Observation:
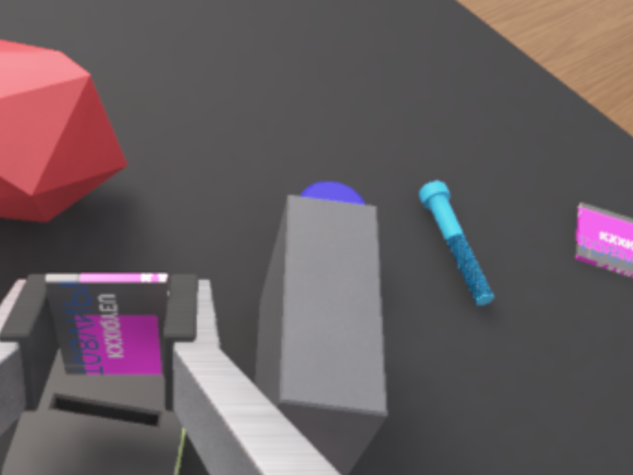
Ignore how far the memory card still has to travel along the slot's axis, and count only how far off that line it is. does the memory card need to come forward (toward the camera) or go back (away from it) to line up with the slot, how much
forward, 2 mm

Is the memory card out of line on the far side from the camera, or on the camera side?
On the far side from the camera, 2 mm.

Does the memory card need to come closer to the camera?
Yes.

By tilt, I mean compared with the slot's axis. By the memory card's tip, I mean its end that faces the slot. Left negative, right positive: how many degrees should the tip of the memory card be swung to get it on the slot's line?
-6°

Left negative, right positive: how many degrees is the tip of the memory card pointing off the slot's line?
6°

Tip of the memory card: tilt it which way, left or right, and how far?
6° to the left

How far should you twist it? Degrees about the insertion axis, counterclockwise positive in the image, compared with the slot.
-7

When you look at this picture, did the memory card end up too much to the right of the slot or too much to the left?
right

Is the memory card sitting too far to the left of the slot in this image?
No
